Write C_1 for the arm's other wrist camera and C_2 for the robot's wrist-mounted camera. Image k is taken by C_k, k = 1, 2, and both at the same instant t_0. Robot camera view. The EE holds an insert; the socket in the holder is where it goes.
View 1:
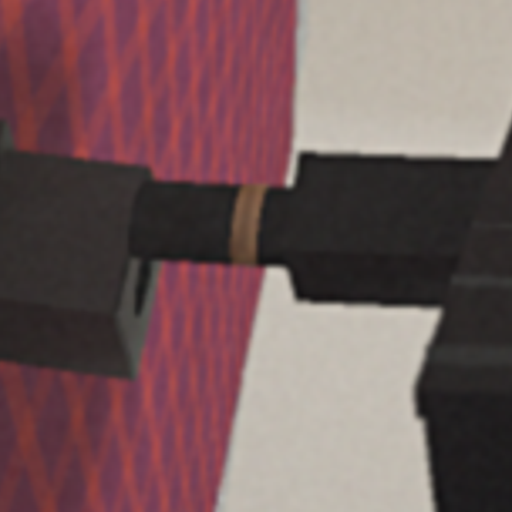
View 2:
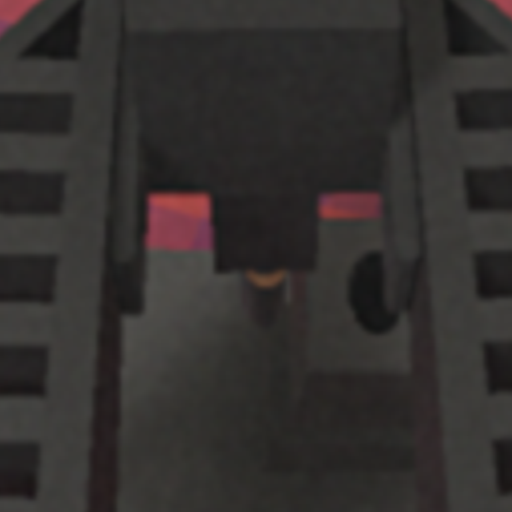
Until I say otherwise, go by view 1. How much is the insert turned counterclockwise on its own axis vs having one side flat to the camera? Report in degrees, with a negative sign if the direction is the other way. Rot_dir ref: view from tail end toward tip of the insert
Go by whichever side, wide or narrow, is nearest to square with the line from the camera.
-34

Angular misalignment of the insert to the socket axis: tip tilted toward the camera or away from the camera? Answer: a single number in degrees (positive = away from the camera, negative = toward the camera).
+5

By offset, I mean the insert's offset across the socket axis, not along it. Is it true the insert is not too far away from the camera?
Yes

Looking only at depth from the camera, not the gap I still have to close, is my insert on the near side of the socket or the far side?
It's on the near side.

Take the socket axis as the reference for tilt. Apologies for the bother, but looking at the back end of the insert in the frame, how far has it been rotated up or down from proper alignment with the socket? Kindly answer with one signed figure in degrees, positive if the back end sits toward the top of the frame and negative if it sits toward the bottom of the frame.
+3°

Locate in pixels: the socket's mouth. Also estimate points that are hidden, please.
(144, 275)

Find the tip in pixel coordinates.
(138, 218)

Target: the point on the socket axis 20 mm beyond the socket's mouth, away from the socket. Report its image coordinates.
(349, 298)

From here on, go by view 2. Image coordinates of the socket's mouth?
(375, 291)

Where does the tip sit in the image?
(265, 290)

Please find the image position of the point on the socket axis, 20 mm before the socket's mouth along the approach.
(414, 191)

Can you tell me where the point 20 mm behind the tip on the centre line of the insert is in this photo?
(264, 186)

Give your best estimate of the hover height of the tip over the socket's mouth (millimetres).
1 mm

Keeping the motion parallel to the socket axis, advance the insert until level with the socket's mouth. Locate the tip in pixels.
(264, 294)

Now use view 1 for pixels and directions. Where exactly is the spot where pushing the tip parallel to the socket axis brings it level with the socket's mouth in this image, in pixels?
(128, 217)

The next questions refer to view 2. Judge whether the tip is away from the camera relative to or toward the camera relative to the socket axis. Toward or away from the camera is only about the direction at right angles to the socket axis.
Toward

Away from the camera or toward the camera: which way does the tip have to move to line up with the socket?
Away
